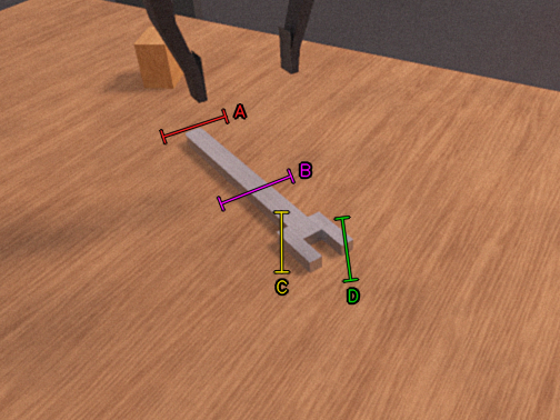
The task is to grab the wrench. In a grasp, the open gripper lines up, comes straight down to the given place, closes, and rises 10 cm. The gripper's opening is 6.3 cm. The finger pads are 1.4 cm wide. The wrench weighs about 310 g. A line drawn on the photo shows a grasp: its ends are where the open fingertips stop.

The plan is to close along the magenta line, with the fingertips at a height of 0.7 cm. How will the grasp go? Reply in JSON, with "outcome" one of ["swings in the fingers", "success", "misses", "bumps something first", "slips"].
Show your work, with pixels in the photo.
Open fingertips: (220, 203) and (291, 176)
Way in: clear.
The fingers overlap it by 0.3 cm from their tips.
Width at the pads: 1.7 cm
Once gripped, the pads press on it head-on.
Weight: about 310 g
Center of mass: (258, 192), 0.2 cm horizontally from the middle of where it's gripped
The pads can hold that.
Answer: {"outcome": "success"}
